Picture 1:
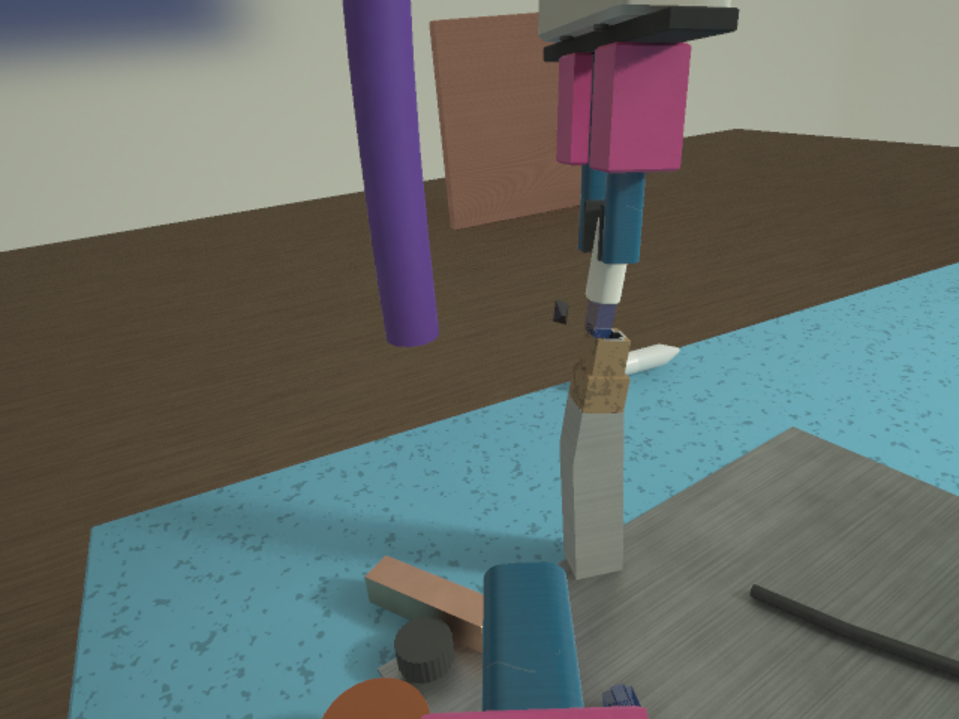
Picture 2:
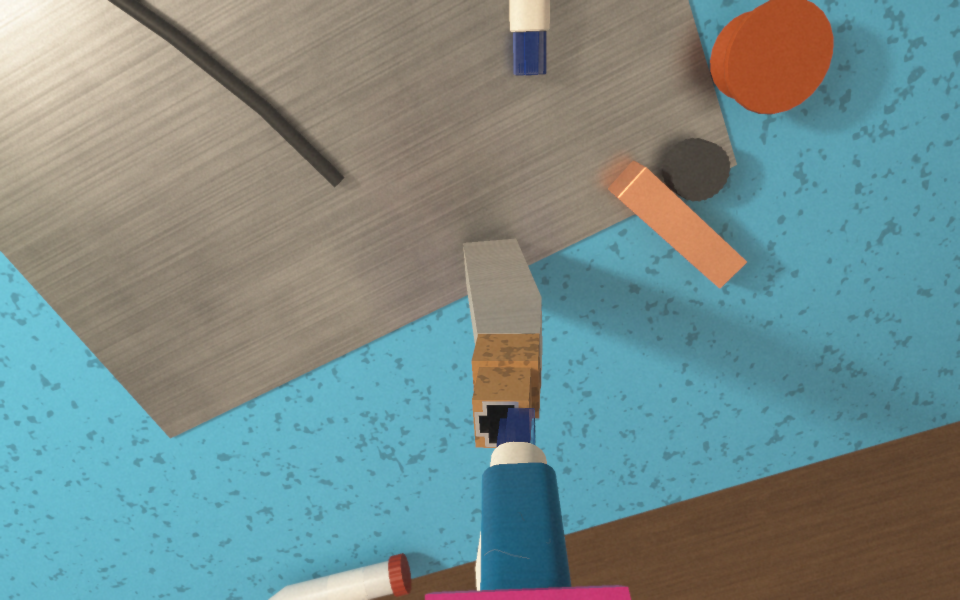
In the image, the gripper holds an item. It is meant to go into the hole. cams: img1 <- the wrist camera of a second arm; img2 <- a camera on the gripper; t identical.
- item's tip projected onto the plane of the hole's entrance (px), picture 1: (595, 333)
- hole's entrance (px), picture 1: (608, 334)
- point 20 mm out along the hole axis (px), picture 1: (616, 288)
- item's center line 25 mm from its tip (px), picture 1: (606, 275)
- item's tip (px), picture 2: (522, 426)
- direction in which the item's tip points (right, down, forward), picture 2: [0.11, -0.41, 0.90]
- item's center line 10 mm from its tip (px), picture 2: (520, 451)
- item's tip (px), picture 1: (596, 333)
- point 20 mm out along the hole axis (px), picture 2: (494, 478)
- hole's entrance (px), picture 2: (501, 424)
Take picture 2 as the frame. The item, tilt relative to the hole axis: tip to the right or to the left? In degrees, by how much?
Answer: 0°
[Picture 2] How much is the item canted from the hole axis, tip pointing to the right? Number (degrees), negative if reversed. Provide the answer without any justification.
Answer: 0
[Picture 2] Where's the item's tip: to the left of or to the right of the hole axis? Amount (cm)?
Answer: right, 0.53 cm
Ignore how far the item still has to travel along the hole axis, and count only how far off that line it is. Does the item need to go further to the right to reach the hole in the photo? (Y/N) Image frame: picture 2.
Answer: N
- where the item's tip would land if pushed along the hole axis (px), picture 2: (522, 426)
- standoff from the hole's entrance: 0.02 cm
